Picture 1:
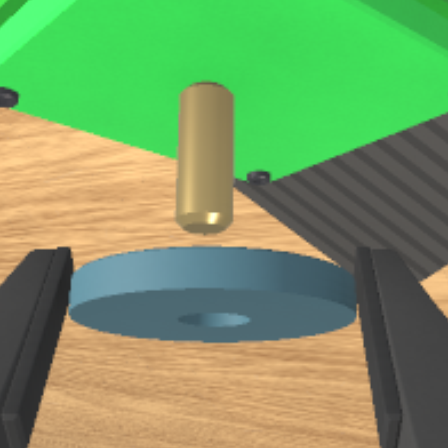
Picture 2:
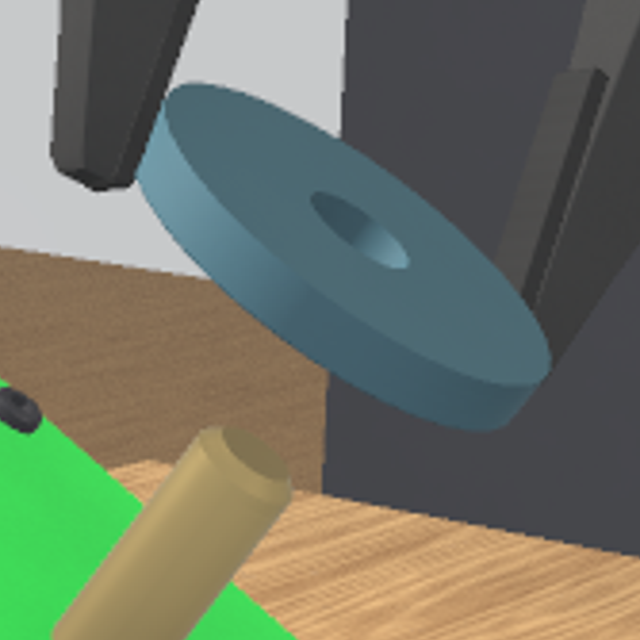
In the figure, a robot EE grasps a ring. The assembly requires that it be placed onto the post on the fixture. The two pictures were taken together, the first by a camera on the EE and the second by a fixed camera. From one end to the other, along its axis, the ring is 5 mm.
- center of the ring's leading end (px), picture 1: (214, 283)
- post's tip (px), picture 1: (204, 228)
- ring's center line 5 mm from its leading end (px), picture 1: (213, 319)
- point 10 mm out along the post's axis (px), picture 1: (202, 290)
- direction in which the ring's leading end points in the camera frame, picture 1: [0.00, -0.94, 0.34]
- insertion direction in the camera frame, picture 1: [0.00, -0.94, 0.34]
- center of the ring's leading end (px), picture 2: (324, 276)
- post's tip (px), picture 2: (255, 453)
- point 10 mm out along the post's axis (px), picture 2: (325, 361)
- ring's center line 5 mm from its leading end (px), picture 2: (359, 231)
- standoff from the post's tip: 11.8 mm
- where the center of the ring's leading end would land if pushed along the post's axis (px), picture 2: (245, 382)
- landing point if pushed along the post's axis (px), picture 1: (215, 203)

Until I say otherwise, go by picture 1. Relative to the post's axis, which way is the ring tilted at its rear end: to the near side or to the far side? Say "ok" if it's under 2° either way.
ok

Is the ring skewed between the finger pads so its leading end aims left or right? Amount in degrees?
0°

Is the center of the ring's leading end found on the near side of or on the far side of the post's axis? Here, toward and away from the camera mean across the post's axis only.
near side

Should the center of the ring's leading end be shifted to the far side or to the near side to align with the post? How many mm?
12.4 mm to the far side

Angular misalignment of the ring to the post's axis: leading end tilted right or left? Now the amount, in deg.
0°
